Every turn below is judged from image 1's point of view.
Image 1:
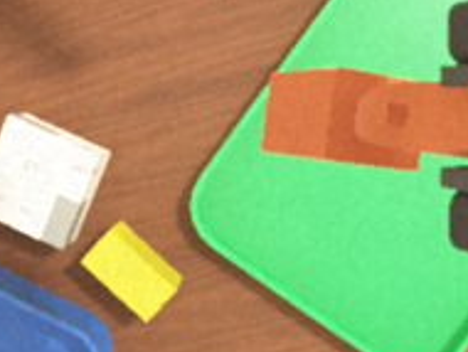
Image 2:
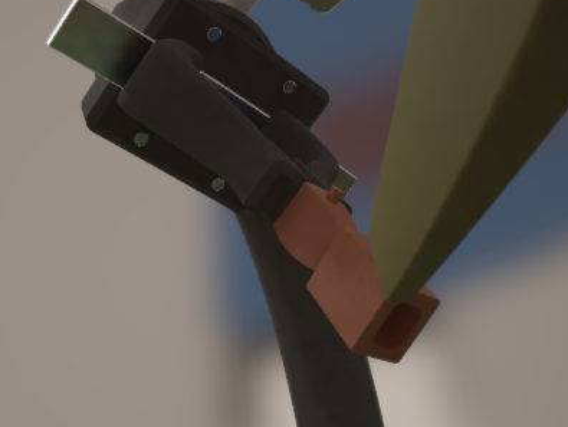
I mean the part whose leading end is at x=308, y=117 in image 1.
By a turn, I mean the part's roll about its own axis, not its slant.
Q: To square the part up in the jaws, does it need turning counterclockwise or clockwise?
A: counterclockwise
